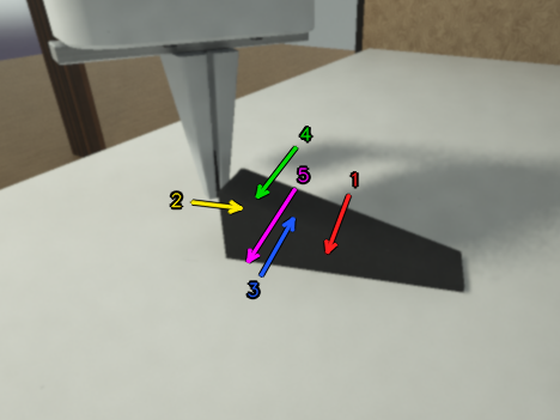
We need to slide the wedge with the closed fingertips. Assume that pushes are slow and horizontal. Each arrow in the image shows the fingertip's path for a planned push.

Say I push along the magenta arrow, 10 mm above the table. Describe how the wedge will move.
It slides, and turns counterclockwise by about 45° (seen from above).
